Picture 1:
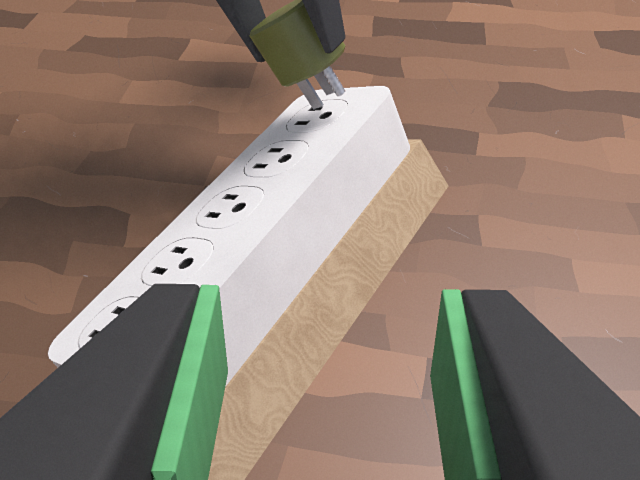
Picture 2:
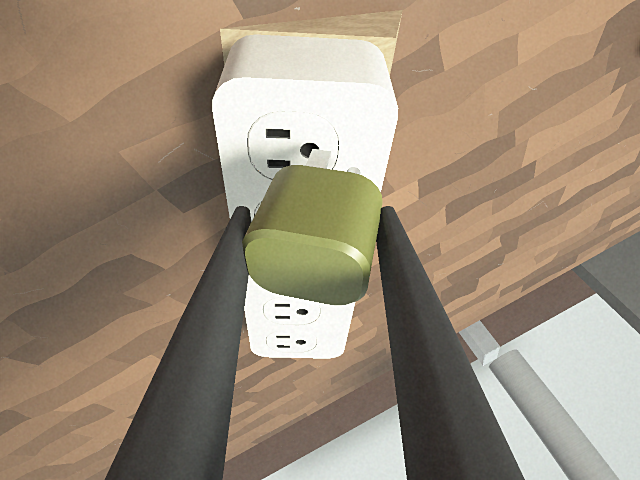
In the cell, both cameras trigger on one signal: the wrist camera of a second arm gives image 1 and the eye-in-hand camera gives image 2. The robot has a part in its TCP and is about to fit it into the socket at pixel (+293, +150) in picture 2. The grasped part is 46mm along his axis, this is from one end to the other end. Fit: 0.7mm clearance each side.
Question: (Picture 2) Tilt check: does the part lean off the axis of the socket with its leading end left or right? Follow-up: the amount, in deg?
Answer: right, 13 degrees

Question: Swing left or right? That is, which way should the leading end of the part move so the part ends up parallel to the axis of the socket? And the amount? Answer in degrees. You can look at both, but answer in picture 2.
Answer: left, 13 degrees

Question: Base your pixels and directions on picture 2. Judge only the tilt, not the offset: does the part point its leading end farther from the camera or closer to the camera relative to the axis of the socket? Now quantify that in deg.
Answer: farther, 1 degree

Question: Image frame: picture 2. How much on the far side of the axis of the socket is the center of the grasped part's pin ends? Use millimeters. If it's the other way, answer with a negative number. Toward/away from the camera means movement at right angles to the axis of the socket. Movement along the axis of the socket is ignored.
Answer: 0.9

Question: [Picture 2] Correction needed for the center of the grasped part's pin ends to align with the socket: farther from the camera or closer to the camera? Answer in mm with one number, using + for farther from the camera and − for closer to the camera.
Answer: -0.9

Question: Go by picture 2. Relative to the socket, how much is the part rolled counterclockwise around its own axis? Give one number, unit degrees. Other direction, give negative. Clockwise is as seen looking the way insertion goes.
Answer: 3
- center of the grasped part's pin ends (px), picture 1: [332, 97]
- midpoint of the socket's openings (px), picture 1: [316, 115]
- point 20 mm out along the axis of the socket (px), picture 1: [301, 80]
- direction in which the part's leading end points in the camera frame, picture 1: [0.53, 0.76, 0.38]
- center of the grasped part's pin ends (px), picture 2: [336, 169]
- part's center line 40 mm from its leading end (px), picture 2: [308, 257]
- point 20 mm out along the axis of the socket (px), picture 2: [290, 187]
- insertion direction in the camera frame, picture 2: [0.00, -0.75, 0.67]
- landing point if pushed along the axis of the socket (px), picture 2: [335, 152]
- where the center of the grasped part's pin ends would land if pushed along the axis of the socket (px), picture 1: [340, 115]

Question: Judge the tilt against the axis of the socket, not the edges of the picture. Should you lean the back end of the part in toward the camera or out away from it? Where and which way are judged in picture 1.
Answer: toward

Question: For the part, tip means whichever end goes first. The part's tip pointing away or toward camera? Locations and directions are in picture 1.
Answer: toward

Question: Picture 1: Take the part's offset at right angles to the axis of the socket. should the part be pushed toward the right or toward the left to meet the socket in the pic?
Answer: toward the left

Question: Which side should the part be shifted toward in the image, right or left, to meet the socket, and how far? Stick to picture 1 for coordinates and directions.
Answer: Left, 10.7 mm
